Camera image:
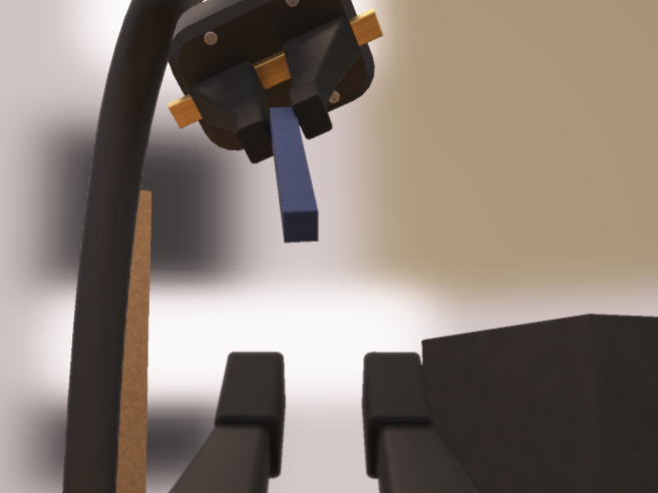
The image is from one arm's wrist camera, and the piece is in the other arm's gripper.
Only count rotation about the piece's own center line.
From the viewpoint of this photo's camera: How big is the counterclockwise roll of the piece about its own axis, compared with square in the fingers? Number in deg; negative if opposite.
-23

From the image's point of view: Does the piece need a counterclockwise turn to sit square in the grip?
yes

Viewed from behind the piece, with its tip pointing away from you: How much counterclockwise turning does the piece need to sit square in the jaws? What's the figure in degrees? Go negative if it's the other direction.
-23

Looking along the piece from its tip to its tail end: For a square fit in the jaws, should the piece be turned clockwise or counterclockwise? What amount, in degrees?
23 degrees counterclockwise
